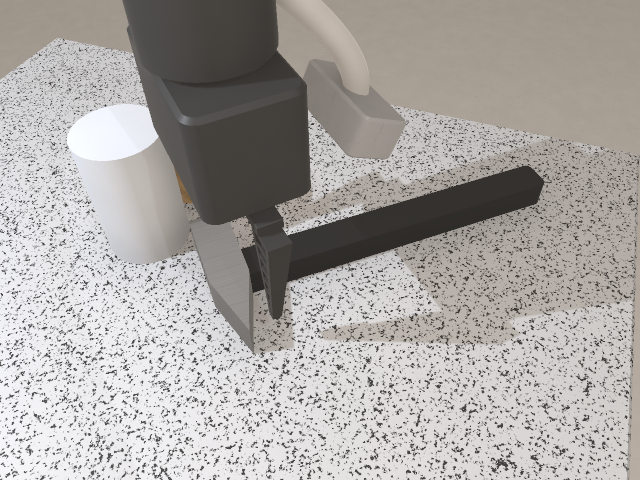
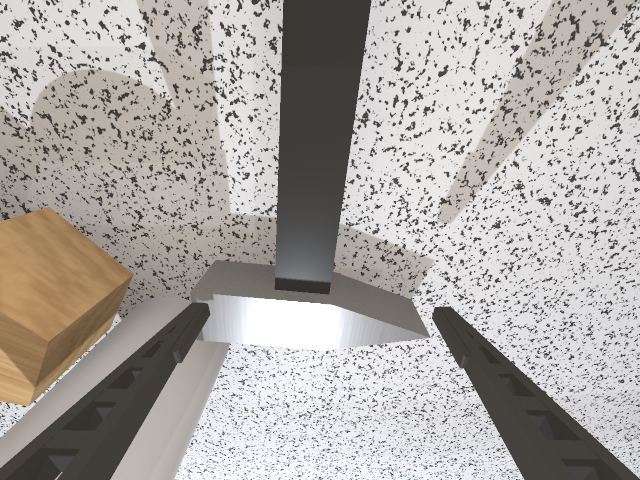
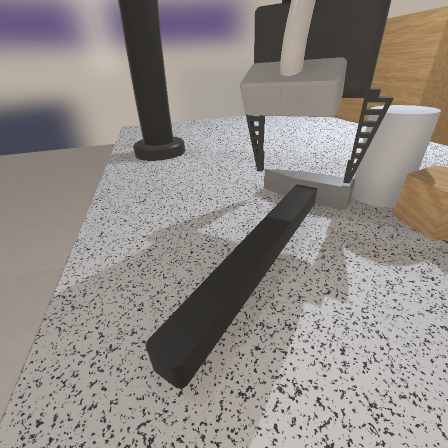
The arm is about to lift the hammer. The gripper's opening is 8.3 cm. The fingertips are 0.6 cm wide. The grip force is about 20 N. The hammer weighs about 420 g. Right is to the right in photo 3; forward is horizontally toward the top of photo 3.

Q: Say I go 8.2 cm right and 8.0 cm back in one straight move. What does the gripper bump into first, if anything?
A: The pentagonal block
